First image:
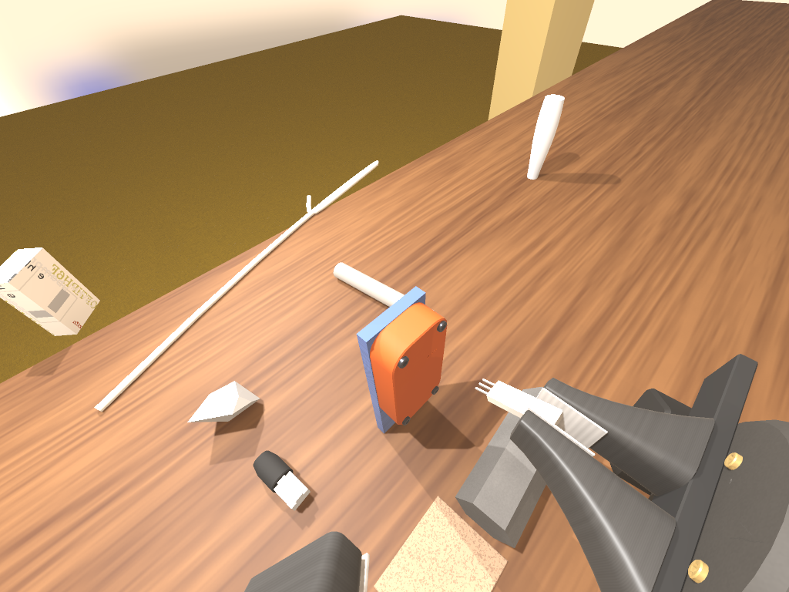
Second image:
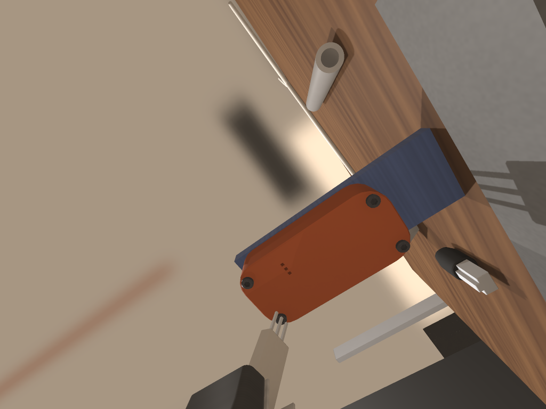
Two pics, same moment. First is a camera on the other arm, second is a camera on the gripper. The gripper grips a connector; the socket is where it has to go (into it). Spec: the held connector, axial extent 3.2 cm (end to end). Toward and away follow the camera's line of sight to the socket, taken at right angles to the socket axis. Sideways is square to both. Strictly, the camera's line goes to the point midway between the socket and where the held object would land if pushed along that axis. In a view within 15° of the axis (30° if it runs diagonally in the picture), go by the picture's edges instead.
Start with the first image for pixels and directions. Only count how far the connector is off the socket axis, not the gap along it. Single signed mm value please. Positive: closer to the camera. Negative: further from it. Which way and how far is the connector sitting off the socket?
2
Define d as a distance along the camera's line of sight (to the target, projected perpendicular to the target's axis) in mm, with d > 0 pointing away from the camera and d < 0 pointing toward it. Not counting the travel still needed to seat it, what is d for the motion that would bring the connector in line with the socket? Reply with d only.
2
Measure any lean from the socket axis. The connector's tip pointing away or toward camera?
away
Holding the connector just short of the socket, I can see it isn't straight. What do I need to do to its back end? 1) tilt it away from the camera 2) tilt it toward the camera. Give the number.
1
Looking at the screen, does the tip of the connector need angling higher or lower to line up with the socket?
Higher
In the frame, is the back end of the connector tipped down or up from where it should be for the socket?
up
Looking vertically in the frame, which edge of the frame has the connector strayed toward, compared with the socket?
The top edge
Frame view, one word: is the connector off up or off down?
up
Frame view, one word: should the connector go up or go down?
down
